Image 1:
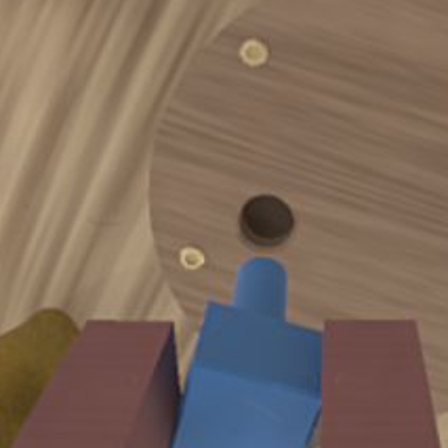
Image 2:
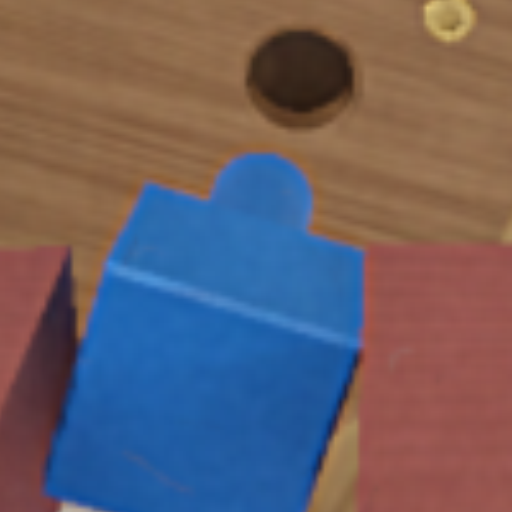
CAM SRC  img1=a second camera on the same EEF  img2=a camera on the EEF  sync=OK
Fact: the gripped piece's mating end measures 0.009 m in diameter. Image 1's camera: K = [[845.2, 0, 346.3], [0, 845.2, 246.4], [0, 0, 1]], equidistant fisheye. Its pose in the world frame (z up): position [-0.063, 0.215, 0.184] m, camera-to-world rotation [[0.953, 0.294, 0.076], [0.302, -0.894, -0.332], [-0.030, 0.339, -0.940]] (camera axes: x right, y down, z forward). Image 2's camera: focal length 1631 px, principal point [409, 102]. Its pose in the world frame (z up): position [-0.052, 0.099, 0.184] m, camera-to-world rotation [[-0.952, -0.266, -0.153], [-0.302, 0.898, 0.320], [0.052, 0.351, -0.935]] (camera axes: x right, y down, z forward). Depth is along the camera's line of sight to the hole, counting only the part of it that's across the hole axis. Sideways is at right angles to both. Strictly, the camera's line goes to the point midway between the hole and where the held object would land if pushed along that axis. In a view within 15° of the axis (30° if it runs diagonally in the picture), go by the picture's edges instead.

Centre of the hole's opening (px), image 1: [265, 222]
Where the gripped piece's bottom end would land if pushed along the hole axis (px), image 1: [280, 223]
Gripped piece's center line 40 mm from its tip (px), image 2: [206, 393]
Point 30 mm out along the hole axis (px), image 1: [244, 277]
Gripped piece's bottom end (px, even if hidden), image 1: [262, 277]
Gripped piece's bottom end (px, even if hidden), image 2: [263, 196]

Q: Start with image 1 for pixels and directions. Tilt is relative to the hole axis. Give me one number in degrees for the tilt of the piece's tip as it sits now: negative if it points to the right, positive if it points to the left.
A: +5°

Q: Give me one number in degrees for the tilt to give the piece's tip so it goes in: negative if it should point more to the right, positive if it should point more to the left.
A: -5°
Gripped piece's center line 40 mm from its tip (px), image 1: [245, 413]

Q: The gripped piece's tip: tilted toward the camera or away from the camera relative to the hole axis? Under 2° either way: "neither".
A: Toward
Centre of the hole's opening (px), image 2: [300, 84]
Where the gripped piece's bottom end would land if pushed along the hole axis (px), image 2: [271, 84]
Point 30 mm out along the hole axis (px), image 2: [296, 198]
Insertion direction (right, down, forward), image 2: [-0.05, -0.35, 0.93]
